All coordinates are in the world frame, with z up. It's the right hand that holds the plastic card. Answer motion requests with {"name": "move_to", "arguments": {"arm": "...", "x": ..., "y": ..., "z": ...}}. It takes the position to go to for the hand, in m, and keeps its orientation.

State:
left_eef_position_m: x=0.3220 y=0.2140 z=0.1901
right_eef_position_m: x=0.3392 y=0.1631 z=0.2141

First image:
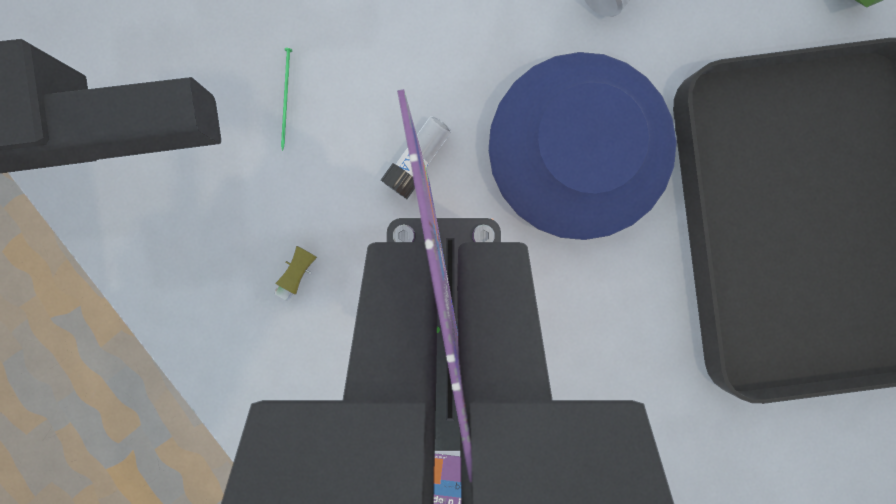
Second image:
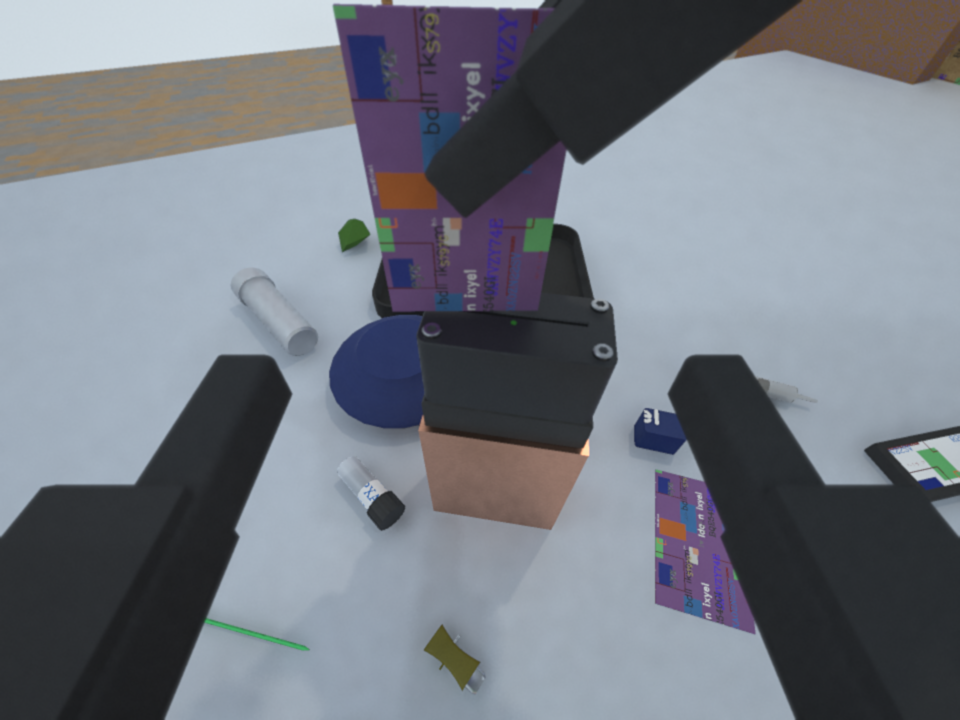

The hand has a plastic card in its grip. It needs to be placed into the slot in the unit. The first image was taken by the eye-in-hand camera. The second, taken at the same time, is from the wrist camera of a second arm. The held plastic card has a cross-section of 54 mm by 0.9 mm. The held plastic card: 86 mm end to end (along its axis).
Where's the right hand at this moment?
x=0.3392 y=0.1631 z=0.2141
